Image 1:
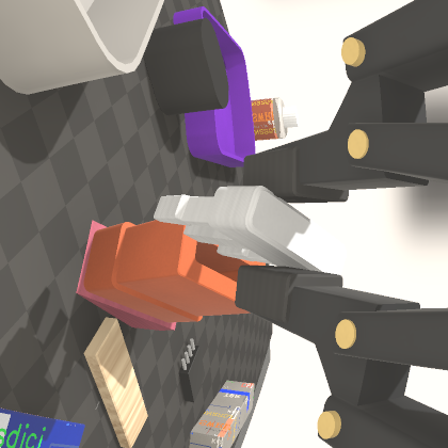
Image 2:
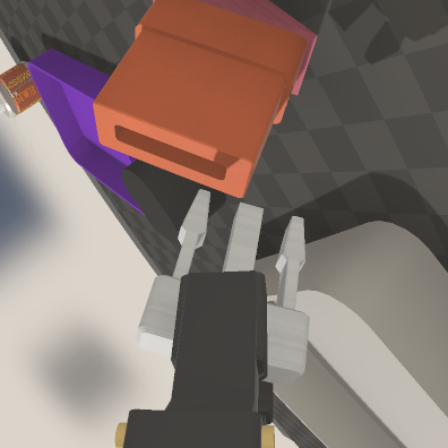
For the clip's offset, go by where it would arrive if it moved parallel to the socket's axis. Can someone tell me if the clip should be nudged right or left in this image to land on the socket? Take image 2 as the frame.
It should be nudged left.
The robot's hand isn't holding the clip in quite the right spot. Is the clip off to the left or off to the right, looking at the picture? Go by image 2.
It's off to the right.
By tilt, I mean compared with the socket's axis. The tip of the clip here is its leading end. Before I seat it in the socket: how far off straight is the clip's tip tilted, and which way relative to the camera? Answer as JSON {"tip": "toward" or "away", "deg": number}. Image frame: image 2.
{"tip": "away", "deg": 18.1}
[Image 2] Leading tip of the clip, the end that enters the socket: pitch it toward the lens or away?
Toward the lens
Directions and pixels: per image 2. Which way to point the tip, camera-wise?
Toward the camera.
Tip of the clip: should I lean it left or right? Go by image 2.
Right.
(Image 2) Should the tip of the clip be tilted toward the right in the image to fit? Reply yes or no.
yes
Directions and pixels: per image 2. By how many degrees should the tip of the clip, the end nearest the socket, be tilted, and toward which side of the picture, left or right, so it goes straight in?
5.8° to the right
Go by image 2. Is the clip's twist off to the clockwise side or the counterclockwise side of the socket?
clockwise
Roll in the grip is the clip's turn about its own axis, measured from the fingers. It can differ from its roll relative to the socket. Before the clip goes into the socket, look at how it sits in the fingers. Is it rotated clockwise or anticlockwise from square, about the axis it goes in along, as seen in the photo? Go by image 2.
It's rotated clockwise from square.
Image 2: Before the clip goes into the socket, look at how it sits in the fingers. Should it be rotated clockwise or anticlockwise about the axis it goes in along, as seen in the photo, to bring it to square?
It should be rotated anticlockwise.
